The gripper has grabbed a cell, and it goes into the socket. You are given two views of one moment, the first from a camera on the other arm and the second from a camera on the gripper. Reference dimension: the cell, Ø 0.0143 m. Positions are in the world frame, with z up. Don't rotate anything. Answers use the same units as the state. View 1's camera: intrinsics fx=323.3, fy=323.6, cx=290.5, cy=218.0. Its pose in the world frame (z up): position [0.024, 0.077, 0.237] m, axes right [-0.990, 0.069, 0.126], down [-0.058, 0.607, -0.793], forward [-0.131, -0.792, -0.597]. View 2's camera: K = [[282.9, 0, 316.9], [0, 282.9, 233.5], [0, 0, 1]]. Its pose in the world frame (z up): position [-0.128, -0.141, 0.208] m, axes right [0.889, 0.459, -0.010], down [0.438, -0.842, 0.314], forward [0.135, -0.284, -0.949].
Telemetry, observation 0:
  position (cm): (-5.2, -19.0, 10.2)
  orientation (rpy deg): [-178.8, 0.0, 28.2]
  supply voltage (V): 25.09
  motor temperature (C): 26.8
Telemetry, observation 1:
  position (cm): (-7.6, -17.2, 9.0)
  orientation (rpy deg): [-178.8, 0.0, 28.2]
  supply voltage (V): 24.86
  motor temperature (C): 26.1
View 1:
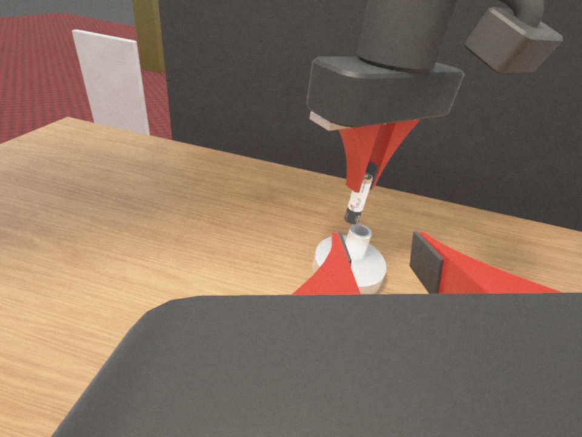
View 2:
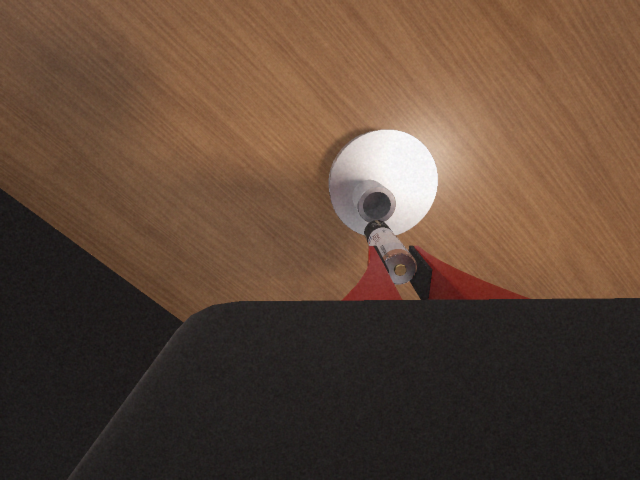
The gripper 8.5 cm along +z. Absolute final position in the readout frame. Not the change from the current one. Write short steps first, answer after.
Now at (-7.6, -17.2, 9.0)
Move by (0.0, 0.0, 8.5)
x: -7.6 + 0.0 = -7.6
y: -17.2 + 0.0 = -17.2
z: 9.0 + 8.5 = 17.5
Answer: (-7.6, -17.2, 17.5)
